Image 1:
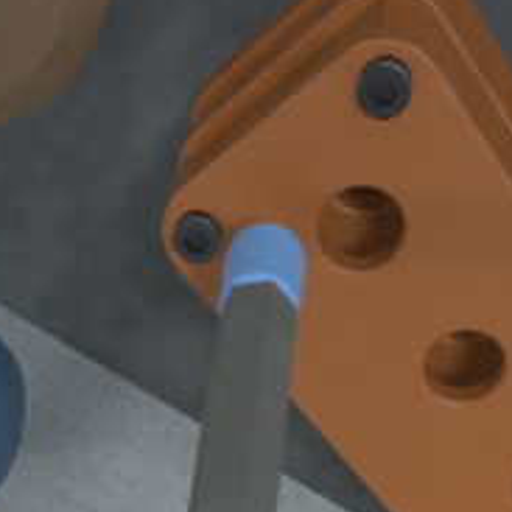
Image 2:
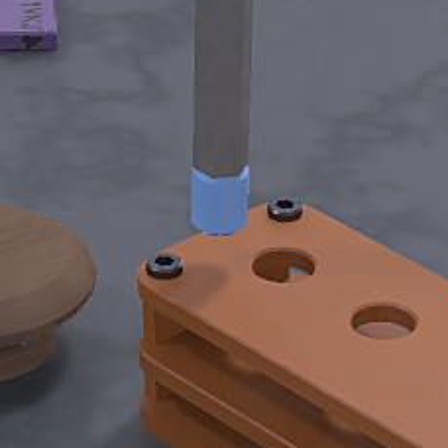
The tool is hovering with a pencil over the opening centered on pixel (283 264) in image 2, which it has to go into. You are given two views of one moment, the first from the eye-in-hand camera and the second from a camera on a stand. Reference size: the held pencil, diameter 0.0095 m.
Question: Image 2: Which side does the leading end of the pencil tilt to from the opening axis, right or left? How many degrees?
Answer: 1.2° left
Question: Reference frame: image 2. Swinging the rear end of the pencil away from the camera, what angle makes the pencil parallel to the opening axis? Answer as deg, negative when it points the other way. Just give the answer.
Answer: 1.8
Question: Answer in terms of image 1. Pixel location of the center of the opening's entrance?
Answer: (359, 232)
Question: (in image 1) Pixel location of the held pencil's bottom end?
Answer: (266, 256)
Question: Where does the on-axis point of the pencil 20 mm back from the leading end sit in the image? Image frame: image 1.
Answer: (252, 359)
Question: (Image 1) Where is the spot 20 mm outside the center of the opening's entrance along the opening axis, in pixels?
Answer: (350, 324)
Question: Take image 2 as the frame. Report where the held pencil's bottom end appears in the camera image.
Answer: (219, 224)
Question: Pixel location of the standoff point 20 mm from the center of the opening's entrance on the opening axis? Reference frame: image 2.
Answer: (285, 162)
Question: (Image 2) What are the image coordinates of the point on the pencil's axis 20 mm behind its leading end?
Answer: (221, 121)
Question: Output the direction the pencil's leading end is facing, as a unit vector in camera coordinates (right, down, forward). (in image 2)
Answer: [-0.08, 0.80, 0.60]
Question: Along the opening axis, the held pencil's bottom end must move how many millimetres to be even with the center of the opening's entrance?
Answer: 8 mm
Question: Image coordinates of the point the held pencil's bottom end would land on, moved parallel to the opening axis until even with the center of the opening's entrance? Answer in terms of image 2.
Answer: (219, 263)
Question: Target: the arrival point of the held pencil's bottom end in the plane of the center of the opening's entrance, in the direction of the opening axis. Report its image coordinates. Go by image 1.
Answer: (272, 222)
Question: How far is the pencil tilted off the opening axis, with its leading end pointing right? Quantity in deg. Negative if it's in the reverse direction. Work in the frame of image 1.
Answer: -1.2
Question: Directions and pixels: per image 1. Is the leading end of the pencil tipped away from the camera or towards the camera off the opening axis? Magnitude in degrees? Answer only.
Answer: 1.7° towards
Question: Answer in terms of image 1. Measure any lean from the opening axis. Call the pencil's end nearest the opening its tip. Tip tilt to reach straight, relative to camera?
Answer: 1.7° away from the camera.
